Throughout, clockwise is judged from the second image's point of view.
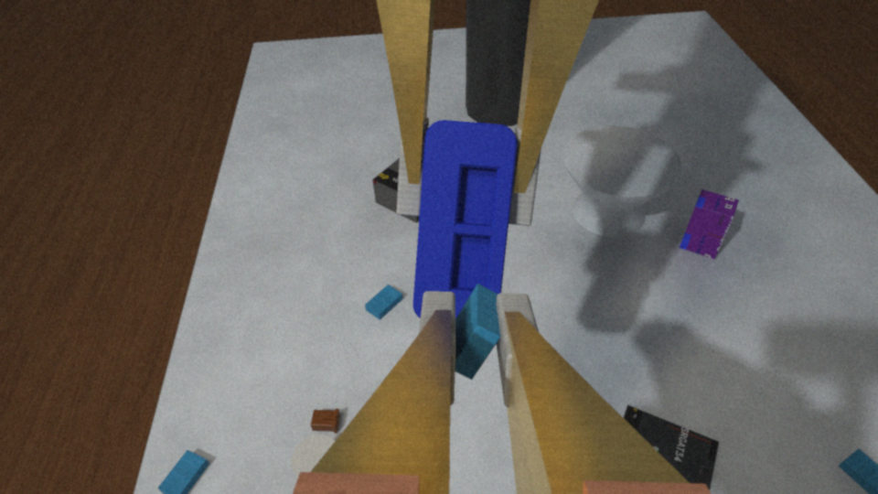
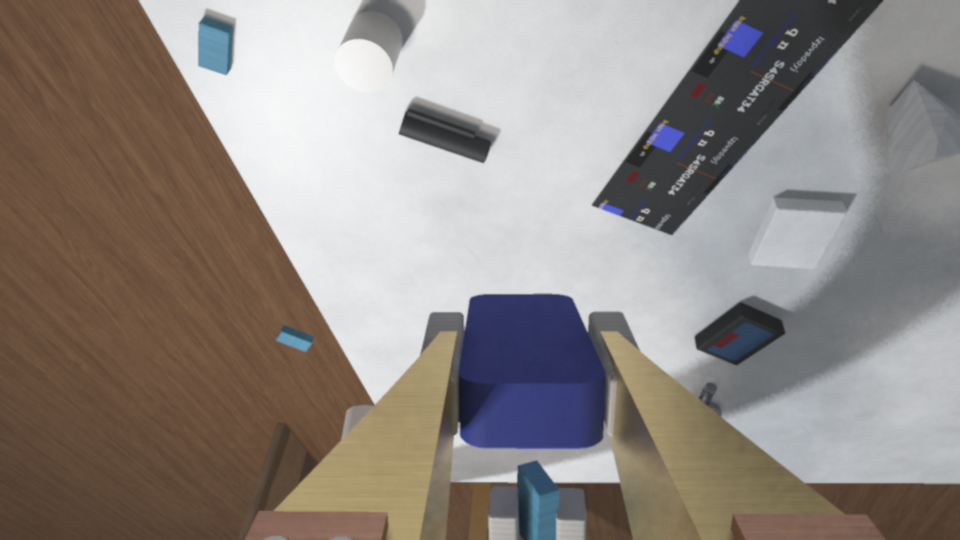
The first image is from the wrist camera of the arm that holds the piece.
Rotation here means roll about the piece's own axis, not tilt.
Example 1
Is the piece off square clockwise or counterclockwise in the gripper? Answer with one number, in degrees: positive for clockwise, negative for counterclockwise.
-28
